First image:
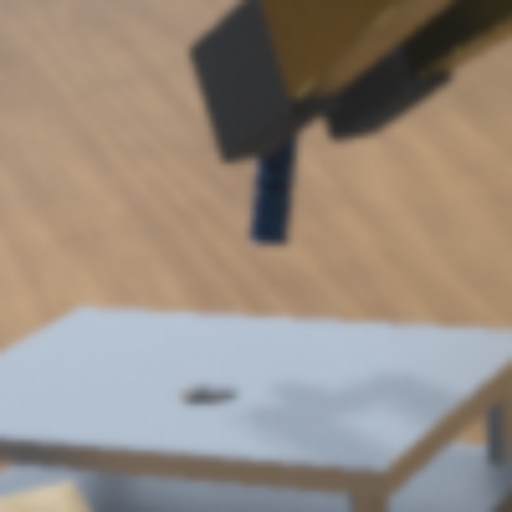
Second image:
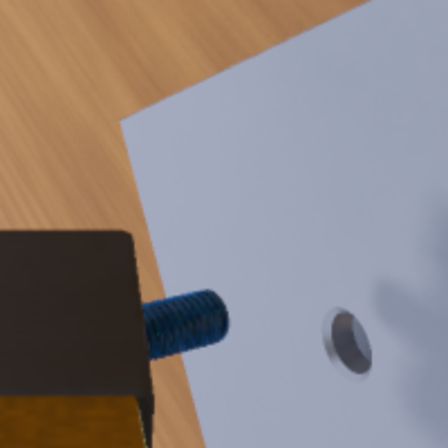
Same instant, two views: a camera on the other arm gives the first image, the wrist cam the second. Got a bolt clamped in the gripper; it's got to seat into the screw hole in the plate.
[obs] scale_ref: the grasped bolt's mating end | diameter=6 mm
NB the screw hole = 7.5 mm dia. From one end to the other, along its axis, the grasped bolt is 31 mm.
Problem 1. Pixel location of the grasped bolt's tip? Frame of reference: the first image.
[268, 240]
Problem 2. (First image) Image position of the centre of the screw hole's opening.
[210, 393]
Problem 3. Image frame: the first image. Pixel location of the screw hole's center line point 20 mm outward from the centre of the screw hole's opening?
[197, 256]
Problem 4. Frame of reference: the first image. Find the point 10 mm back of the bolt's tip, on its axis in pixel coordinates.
[275, 172]
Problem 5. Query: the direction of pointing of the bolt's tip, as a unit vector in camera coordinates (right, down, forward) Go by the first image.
[-0.09, 0.97, 0.24]
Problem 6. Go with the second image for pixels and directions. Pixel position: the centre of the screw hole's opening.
[346, 344]
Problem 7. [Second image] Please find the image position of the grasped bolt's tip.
[212, 315]
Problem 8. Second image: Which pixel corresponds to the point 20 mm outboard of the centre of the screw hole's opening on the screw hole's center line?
[203, 391]
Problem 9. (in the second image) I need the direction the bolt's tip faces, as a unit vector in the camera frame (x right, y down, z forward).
[0.83, -0.10, 0.54]
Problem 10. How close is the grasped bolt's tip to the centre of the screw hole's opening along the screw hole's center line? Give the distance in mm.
20.3 mm
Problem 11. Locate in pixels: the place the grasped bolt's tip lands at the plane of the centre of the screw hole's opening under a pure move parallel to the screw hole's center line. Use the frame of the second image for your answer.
[362, 271]
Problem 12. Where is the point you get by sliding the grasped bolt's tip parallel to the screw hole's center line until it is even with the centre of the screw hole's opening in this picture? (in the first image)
[280, 378]
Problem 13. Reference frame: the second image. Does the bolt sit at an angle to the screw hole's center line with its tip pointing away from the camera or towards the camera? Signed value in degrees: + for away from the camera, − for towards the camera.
+10
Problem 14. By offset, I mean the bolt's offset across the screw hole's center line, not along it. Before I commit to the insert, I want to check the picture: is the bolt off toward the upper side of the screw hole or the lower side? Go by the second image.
It's off toward the upper side in the picture.
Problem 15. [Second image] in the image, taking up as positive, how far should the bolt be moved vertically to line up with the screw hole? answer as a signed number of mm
-7.4 mm
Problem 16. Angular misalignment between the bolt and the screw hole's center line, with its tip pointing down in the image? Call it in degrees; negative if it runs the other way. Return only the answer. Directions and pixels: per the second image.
+2
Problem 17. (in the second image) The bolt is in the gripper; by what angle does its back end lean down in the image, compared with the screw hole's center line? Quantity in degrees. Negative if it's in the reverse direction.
-2
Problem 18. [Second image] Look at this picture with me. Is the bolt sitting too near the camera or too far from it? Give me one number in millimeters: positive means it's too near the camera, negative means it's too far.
+8.0 mm
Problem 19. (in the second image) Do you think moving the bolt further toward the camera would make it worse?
Yes
